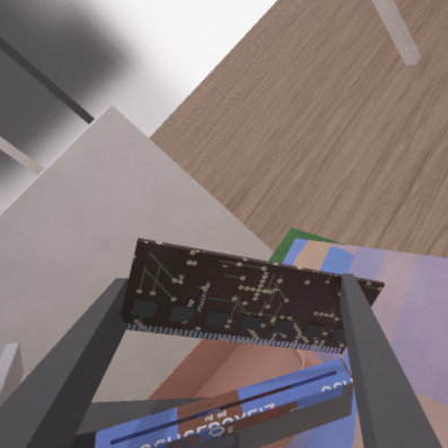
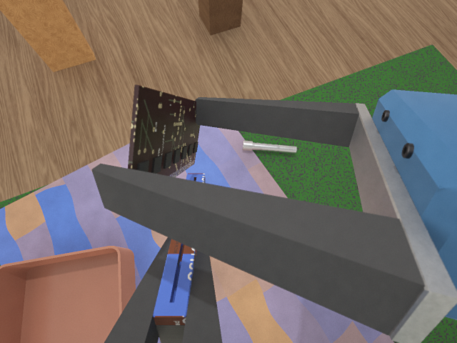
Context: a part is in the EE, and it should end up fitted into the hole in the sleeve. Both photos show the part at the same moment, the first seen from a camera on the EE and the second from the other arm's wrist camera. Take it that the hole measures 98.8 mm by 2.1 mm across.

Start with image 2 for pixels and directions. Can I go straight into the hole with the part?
No. Swing the part's rear end 13° to the left and 17° nearer to the camera, pivoting on its leading end. Roll it 9° anticlockwise, as seen from its rear end. Shift the part 6 mm to the right and 8 mm nearer to the camera. Then push it straight in.

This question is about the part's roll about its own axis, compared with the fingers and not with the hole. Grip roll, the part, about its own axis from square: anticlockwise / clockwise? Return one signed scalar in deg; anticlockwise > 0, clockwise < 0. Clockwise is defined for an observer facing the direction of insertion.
+8

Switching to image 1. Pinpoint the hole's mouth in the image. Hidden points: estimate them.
(233,404)

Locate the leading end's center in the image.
(239,341)

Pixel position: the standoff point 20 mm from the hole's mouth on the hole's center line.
(229,372)

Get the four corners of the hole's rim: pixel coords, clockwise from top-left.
(116,438), (331,371), (333,375), (116,443)

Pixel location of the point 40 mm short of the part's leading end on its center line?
(269,273)

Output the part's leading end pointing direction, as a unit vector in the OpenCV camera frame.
[-0.35, 0.83, 0.43]

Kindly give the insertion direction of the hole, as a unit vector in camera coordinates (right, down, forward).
[0.01, 0.91, 0.41]

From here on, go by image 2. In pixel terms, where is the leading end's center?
(171,179)

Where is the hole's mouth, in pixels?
(186,222)

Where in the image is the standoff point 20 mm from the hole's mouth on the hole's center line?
(184,196)

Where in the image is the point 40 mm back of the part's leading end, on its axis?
(180,107)

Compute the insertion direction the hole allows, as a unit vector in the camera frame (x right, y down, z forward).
[-0.01, 0.84, 0.54]

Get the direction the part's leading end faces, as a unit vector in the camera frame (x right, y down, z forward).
[-0.17, 0.96, 0.23]

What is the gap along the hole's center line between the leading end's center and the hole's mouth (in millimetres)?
27 mm

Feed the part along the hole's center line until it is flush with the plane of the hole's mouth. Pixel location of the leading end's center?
(176,215)

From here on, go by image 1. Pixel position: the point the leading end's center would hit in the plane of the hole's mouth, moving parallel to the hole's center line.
(243,385)
